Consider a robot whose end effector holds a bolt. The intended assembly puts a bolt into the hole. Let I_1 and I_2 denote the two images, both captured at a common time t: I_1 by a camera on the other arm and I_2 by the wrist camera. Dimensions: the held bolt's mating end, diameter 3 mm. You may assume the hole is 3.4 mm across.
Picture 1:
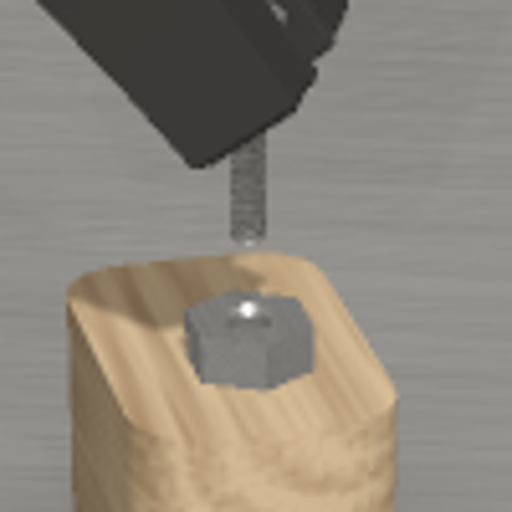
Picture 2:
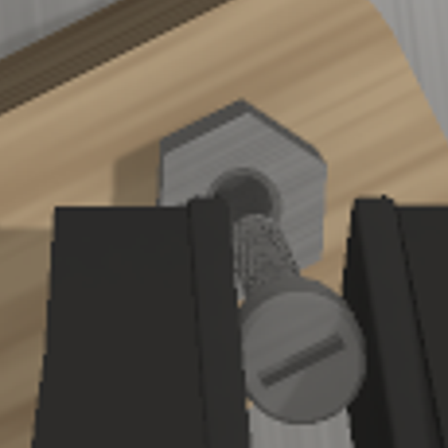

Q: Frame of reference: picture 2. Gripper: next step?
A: It's lined up and straight, so push it straight in.
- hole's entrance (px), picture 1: (249, 317)
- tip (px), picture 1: (248, 236)
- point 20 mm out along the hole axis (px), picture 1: (248, 83)
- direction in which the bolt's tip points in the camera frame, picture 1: [-0.03, 0.86, 0.51]
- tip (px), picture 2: (255, 241)
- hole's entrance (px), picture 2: (243, 207)
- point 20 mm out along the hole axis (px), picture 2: (284, 316)
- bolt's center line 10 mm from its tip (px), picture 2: (277, 298)
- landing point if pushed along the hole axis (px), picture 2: (243, 207)
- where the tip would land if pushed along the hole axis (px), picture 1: (249, 317)
